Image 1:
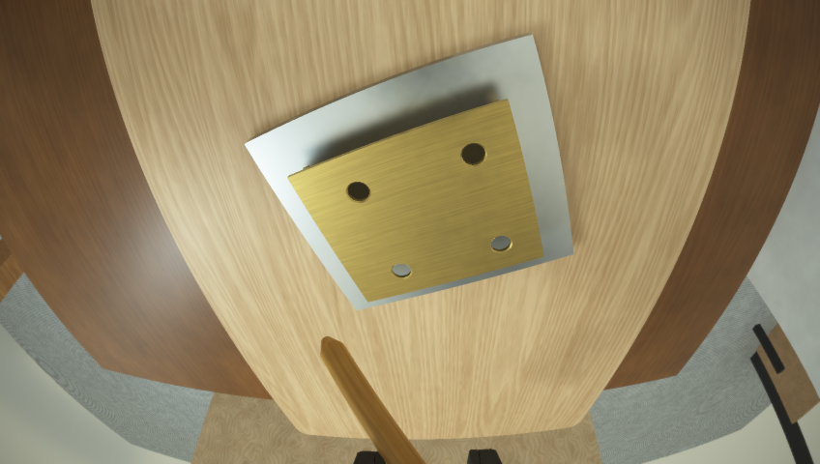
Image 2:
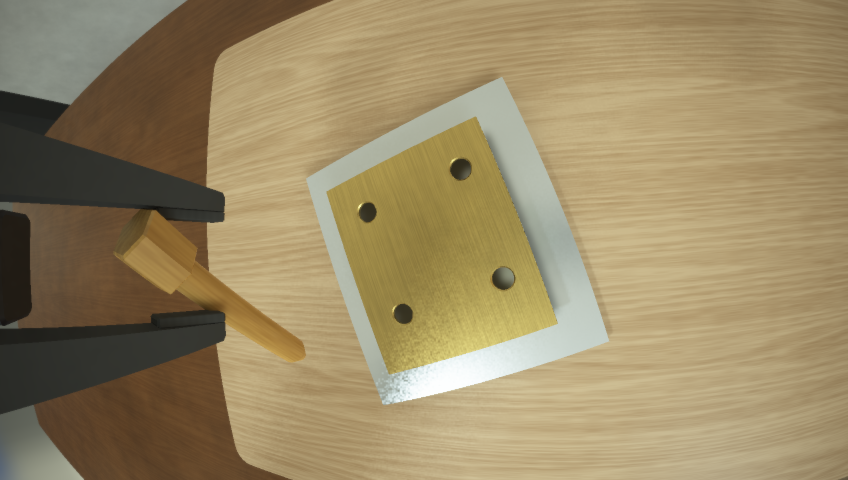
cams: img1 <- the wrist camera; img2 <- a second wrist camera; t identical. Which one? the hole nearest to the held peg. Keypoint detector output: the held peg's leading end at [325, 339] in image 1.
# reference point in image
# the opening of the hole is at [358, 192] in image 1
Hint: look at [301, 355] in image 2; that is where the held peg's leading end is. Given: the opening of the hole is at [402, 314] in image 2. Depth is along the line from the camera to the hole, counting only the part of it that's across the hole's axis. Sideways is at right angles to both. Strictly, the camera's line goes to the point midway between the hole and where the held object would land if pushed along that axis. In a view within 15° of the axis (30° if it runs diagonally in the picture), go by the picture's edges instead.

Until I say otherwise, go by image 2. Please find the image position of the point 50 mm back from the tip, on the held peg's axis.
[168, 261]
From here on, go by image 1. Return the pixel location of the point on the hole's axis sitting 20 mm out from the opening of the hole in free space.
[350, 221]
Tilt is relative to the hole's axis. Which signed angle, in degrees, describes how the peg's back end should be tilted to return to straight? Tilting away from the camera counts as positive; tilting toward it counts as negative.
+11°
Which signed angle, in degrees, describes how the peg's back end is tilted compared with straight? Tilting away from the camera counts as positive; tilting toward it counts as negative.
-11°
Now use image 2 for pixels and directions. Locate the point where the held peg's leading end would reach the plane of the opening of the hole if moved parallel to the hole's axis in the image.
[403, 312]
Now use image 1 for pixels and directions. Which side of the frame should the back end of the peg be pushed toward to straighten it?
Left
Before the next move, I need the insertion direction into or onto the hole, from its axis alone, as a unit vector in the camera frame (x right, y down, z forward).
[0.02, -0.61, 0.79]
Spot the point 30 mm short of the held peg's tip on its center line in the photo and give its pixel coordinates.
[382, 430]
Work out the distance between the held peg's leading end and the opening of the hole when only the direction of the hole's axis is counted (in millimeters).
72.8 mm
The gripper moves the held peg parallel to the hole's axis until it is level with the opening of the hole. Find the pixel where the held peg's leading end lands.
[359, 193]
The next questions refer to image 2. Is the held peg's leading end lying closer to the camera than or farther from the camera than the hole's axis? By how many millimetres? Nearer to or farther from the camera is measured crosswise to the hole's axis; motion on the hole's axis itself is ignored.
Closer, 0.8 mm
